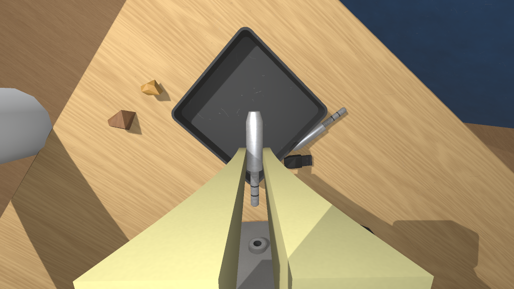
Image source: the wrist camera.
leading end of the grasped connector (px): (254, 205)
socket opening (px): (257, 243)
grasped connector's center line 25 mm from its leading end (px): (254, 175)
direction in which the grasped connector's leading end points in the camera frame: [0.00, 0.97, 0.25]
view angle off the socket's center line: 51°
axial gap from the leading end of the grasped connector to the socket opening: 31.9 mm
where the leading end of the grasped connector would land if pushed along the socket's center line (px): (256, 240)
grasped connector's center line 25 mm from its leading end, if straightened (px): (253, 174)

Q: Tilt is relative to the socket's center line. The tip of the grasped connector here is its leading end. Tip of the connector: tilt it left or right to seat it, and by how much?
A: Right by 2°

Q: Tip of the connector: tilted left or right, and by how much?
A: Left by 2°

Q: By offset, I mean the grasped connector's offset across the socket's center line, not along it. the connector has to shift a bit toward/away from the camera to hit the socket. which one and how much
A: toward, 3.0 mm

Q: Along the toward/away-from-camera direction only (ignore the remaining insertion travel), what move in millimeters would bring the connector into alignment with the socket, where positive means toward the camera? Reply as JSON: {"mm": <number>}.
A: {"mm": 3.0}

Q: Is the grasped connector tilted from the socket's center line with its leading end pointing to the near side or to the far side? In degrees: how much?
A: far side, 1°

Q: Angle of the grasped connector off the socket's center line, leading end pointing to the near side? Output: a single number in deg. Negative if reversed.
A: -1
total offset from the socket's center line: 3.1 mm
